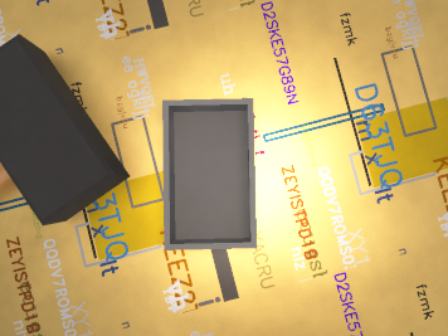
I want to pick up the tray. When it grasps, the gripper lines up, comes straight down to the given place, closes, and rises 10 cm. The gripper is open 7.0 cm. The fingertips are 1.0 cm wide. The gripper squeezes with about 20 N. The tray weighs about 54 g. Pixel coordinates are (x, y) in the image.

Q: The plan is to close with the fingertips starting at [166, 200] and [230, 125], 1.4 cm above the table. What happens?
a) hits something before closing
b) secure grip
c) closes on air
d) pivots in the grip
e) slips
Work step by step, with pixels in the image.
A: Way in: a finger hits the tray at [167, 206].
Answer: a
